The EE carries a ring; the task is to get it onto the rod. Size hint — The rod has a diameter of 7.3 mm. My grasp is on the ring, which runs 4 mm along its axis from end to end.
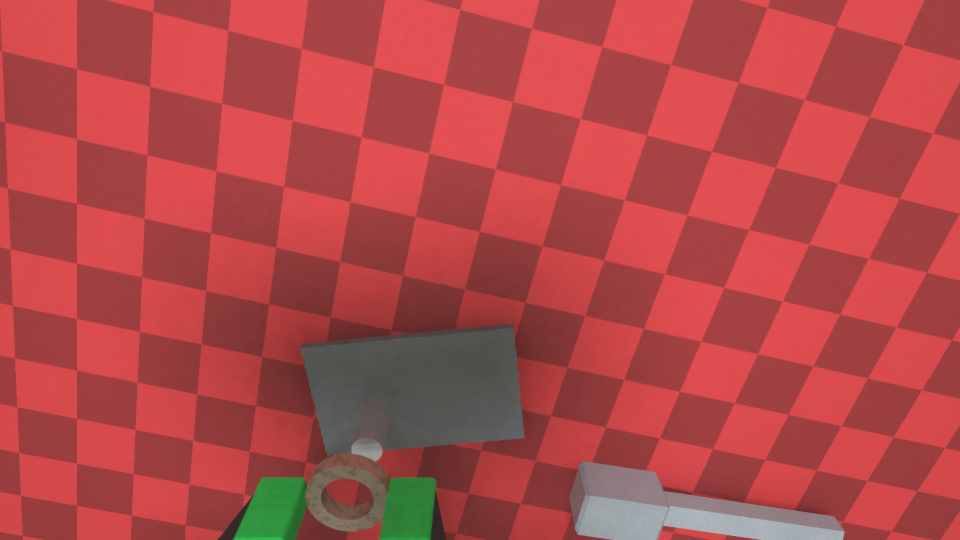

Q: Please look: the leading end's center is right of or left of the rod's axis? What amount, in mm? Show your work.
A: Leading end at [351, 485], rod at [366, 450]
Gap along the axis ≈ 12.0 mm
Pushed straight on, it lands at [360, 449]
Its miss has a component of 6.2 px left
Scale that way ≈ 4.31 px/mm
Offset = 6.2 / 4.31 = 1.4 mm
Answer: 1.4 mm left
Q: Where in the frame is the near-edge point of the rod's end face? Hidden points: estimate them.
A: [370, 438]
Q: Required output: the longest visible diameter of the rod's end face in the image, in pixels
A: 31
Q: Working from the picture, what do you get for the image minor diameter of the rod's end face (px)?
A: 25
